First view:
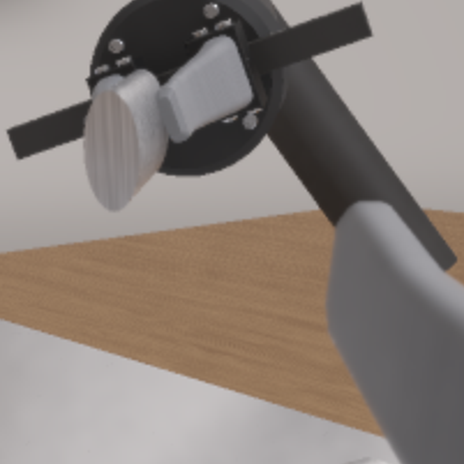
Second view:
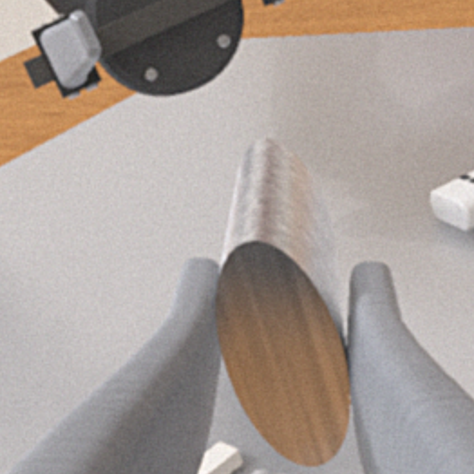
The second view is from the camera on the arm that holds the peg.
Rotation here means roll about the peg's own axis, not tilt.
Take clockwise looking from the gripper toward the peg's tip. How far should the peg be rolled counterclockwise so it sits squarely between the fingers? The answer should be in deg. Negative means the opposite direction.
-17
